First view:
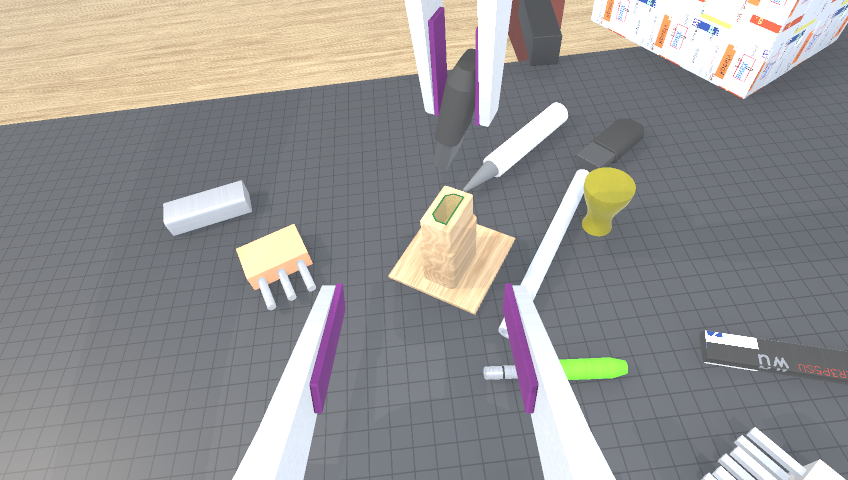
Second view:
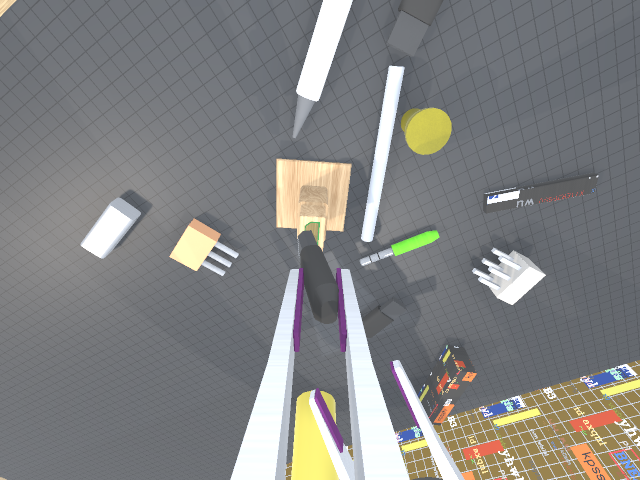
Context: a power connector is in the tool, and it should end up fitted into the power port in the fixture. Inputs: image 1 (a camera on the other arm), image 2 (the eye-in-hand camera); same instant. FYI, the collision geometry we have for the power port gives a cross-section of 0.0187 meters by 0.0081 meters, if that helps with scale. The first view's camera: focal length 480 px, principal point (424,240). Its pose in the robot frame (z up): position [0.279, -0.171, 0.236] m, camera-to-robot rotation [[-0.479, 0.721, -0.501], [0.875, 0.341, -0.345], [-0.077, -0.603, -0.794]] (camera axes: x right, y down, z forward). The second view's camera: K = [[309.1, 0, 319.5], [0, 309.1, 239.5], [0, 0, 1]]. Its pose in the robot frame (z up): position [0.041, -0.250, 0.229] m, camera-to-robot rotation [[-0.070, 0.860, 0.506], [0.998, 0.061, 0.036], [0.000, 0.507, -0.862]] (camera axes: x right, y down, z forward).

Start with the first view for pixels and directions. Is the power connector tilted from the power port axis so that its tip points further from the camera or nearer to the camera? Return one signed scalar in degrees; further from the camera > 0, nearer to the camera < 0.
+7
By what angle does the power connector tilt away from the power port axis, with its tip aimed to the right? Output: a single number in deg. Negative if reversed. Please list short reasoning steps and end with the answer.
Tip at (446,155)
50 mm back along its center line: (468,69)
If it were straight, that would be at (441,59)
The difference has a component of 26.3 px to the right
At about 2.61 px/mm, that's 26.3 / 2.61 = 10.1 mm
Its tail end leans asin(10.1 / 50) = 12° that way, so its tip points to the left
=> -12
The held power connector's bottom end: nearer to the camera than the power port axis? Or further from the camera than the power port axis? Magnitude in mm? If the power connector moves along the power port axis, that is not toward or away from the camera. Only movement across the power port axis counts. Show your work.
The first view: tip at (446,155), power port at (446,207)
The second view: tip at (304,244), power port at (311,235)
Let g be the gap along the axis, d the offset away from the first view's camera, and s the offset to the right in the first view
s ≈ 1.1 mm
In the first view it looks 24.7 mm out along the axis: 0.66 g + 0.75 d = 24.7
In the second view it looks 5.4 mm out along the axis: 0.5 g - 0.76 d - 0.42 s = 5.4
Solving: g = 26.4 mm, d = 9.7 mm
=> 9.7 mm further
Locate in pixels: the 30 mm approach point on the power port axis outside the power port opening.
(444,164)
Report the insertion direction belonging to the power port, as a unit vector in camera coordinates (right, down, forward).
[0.08, 0.60, 0.79]
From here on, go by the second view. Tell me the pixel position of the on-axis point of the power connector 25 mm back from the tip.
(314,271)
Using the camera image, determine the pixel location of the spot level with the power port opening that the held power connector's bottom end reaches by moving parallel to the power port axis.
(306,223)
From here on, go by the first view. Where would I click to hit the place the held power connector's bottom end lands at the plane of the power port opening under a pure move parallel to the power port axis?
(448,193)
